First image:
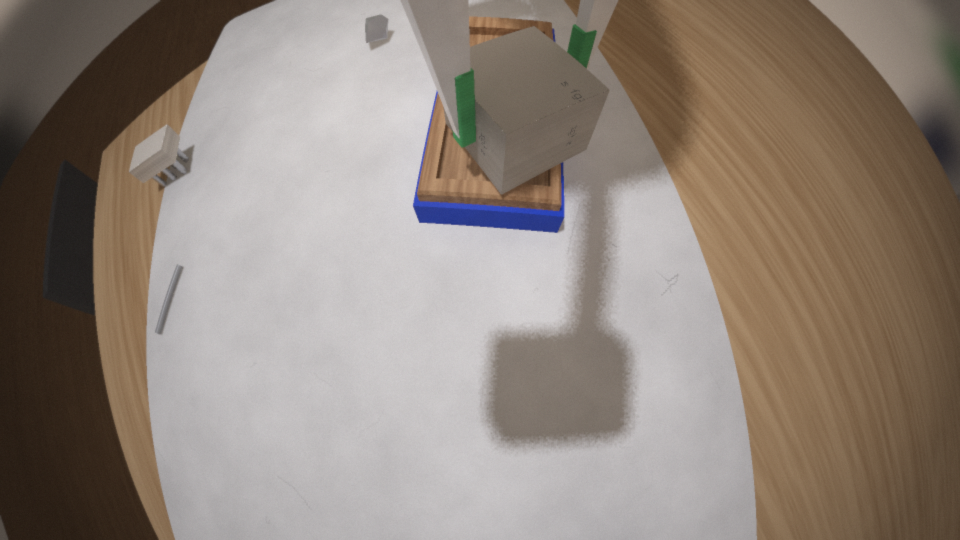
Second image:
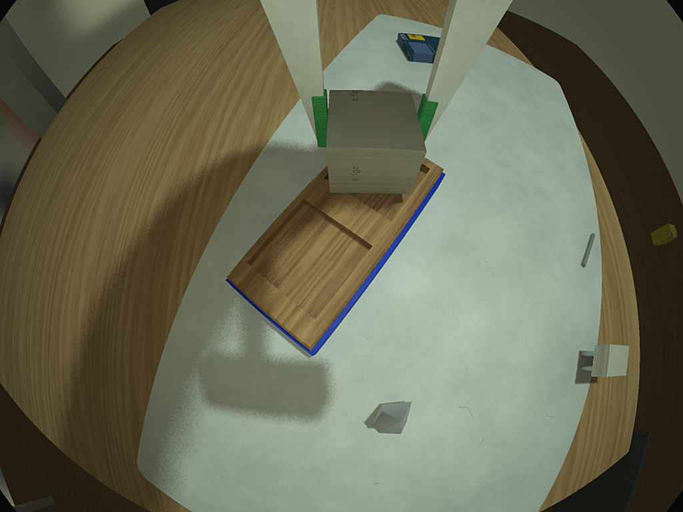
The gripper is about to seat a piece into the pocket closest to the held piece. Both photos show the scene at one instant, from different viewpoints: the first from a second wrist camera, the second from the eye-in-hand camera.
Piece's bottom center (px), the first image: (515, 134)
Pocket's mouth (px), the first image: (496, 137)
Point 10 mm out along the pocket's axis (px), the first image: (497, 123)
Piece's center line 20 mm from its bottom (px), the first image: (518, 106)
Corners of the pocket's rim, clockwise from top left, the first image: (450, 98), (548, 104), (550, 186), (435, 178)
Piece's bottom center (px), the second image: (368, 162)
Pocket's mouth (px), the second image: (379, 172)
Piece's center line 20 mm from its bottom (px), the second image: (371, 141)
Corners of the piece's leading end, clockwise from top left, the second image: (332, 135), (400, 137), (409, 194), (330, 192)
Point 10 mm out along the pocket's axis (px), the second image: (380, 162)
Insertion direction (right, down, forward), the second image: [0.01, 0.31, 0.95]
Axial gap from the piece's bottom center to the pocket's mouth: 3.4 mm
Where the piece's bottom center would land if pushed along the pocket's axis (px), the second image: (368, 165)
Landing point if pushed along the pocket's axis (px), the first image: (515, 139)
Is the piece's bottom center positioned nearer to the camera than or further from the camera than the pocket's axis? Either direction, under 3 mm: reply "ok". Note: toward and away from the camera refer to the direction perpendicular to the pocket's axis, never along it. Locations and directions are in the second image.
Further
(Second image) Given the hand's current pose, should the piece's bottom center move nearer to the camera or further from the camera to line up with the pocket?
Nearer
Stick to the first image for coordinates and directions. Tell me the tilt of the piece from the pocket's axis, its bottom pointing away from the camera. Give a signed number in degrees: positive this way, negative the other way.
0
